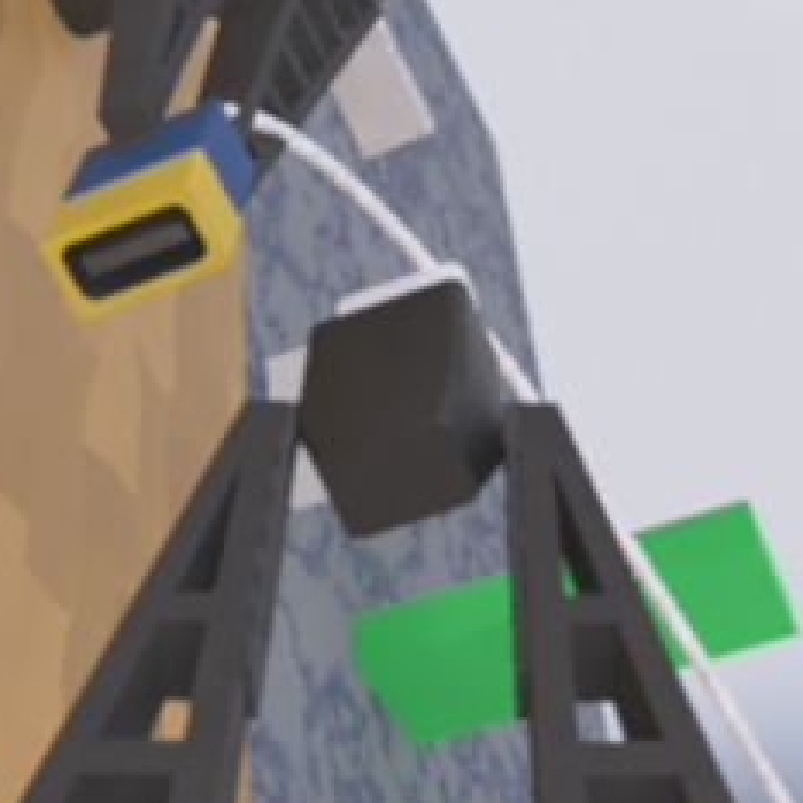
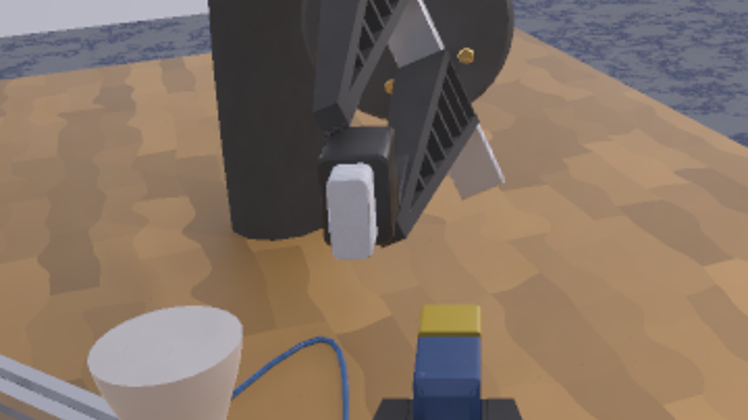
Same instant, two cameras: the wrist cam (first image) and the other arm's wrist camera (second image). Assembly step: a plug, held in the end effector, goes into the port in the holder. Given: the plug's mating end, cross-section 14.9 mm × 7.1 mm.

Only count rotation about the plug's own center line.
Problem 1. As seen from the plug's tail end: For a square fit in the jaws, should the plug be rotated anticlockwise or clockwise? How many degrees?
Clockwise, 21°

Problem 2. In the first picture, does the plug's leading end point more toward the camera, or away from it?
Away
